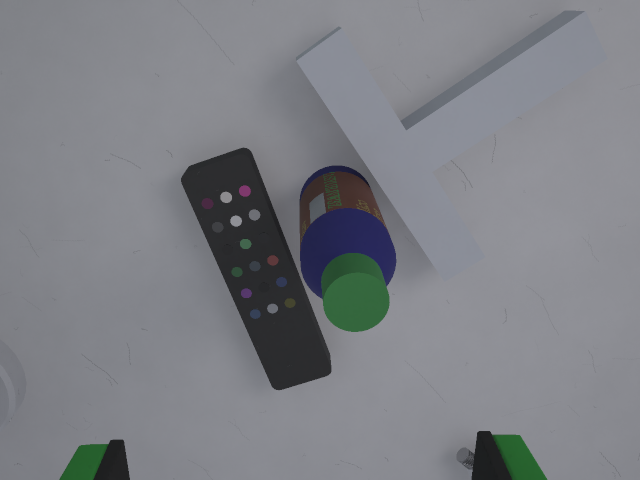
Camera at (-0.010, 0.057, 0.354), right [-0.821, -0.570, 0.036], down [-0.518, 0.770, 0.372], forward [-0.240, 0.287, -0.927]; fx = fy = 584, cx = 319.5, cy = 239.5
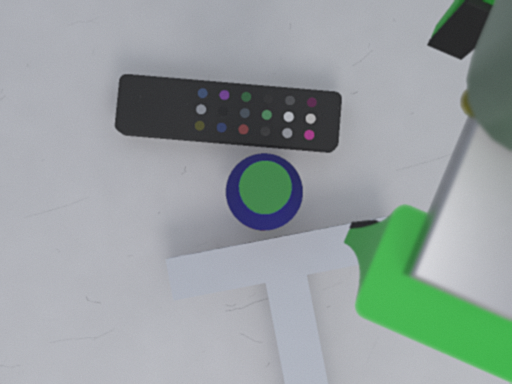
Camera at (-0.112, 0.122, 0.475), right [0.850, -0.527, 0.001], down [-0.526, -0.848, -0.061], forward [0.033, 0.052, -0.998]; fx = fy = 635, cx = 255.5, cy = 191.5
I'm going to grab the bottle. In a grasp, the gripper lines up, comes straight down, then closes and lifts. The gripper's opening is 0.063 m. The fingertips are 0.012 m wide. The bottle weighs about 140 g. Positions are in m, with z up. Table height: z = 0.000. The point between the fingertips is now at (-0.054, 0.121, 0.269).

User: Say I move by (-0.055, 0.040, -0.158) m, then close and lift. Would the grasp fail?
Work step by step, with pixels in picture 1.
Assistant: Open fingertips: (281, 326) and (413, 324)
Their height above the table: 0.111 m
Way in: clear.
Between the pads: nothing. They close 0.004 m to the side of it.
Answer: Yes

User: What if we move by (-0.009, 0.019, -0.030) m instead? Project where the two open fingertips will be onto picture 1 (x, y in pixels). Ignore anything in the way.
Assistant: (157, 443) and (416, 437)

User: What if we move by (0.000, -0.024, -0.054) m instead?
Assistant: (229, 250) and (474, 247)

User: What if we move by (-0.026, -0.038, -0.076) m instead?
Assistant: (337, 229) and (549, 227)
